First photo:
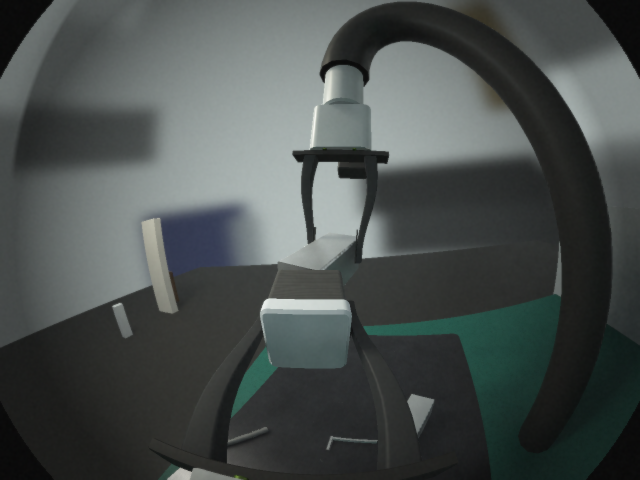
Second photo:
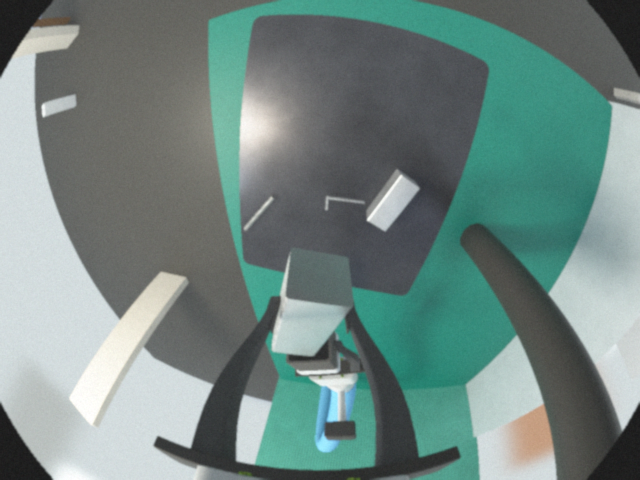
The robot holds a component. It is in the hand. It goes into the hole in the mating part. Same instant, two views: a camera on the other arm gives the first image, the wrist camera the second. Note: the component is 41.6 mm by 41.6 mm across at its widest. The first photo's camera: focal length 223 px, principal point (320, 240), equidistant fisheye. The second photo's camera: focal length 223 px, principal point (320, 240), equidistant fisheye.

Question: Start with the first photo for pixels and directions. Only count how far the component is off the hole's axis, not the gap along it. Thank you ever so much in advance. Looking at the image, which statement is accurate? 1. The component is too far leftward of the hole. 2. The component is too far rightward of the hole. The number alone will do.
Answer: 1
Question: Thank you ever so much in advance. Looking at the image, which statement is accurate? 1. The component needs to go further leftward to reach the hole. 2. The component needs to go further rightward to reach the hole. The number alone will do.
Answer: 2
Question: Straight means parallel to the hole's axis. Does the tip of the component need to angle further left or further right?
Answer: Further right
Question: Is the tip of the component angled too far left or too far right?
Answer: Too far left
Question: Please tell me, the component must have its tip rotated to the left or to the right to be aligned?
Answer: To the right.
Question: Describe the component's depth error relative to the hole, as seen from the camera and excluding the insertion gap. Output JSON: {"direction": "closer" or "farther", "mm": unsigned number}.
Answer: {"direction": "farther", "mm": 3.6}
